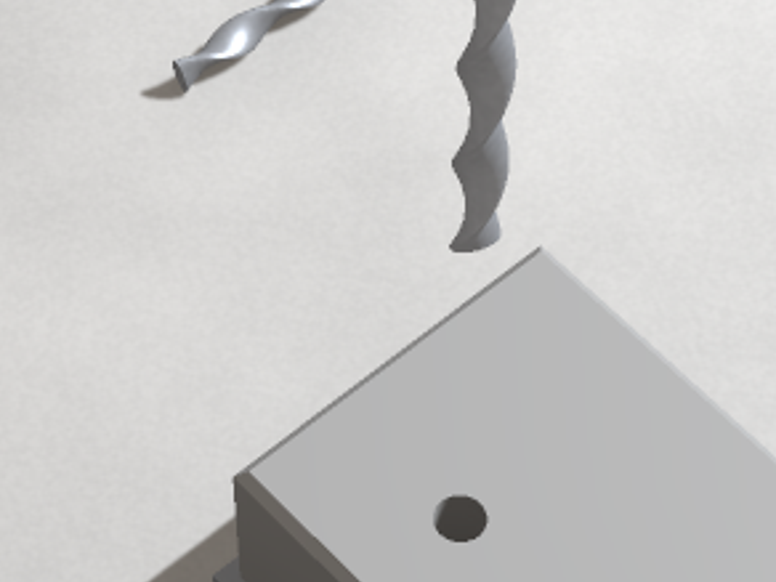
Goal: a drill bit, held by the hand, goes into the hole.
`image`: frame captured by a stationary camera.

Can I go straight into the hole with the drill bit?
Yes. It's lined up and straight, so guide it straight in.
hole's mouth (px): [460, 518]
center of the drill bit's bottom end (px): [475, 240]
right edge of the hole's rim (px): [487, 520]
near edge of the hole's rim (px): [458, 542]
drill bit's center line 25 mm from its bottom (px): [489, 8]
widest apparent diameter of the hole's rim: 54 px
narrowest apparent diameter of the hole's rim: 47 px
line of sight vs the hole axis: 31°
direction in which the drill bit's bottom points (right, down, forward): [0.00, 0.41, 0.91]
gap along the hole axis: 40 mm
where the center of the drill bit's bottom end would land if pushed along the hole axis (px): [457, 520]
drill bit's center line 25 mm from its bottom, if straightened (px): [490, 7]
